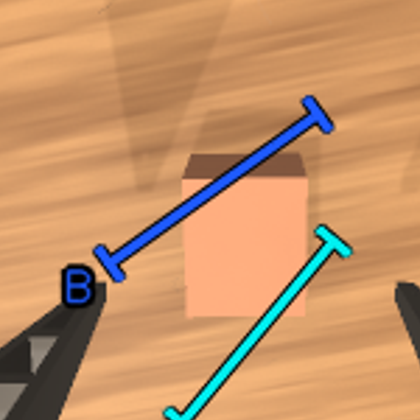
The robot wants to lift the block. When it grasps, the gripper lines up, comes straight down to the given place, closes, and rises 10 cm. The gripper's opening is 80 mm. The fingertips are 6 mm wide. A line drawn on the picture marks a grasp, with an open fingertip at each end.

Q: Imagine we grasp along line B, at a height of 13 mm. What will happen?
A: It slips out as the fingers close.
